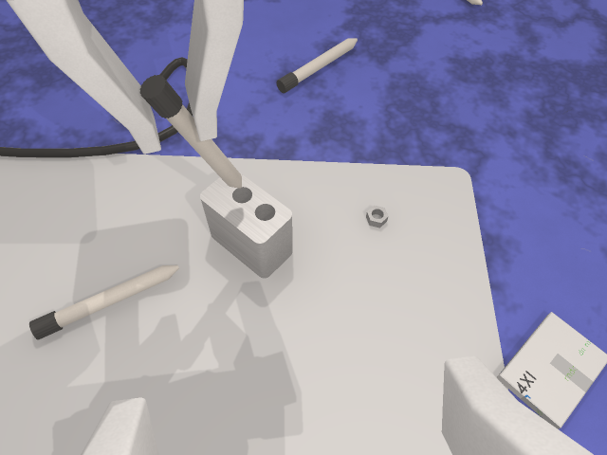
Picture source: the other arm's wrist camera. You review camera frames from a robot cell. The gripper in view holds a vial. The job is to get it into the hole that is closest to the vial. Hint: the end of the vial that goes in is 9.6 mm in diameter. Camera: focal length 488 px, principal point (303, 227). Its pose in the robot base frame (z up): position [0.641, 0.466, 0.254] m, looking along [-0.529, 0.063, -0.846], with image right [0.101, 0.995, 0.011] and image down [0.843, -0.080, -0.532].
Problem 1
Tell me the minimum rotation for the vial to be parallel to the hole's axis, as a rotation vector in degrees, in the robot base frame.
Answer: [-18, -6, 0]

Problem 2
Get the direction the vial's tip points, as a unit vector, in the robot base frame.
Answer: [-0.11, 0.31, -0.94]

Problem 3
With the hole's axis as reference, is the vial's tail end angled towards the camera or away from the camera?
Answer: towards

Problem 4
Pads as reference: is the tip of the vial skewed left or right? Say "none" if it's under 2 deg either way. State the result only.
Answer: right

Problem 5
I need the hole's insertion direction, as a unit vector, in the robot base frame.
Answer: [0.00, 0.00, -1.00]

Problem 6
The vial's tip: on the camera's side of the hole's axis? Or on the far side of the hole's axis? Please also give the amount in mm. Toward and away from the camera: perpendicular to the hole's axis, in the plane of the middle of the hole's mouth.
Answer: camera's side, 4.2 mm

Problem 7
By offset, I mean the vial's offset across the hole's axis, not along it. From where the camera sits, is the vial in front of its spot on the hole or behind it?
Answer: in front

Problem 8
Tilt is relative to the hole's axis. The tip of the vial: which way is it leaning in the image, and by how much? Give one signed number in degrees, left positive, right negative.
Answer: -19°

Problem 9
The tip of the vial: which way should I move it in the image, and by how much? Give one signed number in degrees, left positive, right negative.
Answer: 19°
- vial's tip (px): (239, 186)
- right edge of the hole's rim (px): (252, 193)
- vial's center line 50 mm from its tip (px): (198, 138)
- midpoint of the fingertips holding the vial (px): (176, 128)
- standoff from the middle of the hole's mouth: 14.2 mm
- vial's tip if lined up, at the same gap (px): (240, 180)
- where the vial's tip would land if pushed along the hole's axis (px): (242, 200)
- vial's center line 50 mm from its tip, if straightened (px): (229, 123)
